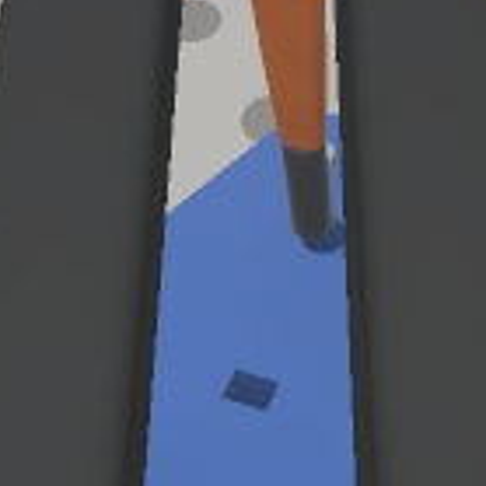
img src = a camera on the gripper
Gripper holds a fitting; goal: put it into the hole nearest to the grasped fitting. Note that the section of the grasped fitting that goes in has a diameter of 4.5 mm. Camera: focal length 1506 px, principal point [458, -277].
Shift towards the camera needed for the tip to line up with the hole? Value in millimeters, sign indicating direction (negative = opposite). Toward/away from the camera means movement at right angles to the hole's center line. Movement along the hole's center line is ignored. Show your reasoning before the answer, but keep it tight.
Tip at [312, 227], hole at [323, 234]
Gap along the axis ≈ 3.8 mm
Pushed straight in, it lands at [313, 252]
Its miss has a component of 17.2 px nearer to the camera
Scale that way ≈ 7.72 px/mm
Offset = 17.2 / 7.72 = 2.2 mm
Answer: -2.2
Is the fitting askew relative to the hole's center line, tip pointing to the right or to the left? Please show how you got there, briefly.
Tip at [312, 227]
20 mm back along its center line: [298, 89]
If it were straight, that would be at [311, 88]
The difference has a component of 13.1 px to the left
At about 10.36 px/mm, that's 13.1 / 10.36 = 1.3 mm
Its top leans asin(1.3 / 20) = 4° that way, so its tip points to the right
Answer: right
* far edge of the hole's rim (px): [323, 216]
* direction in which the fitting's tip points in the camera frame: [0.02, 0.85, 0.53]
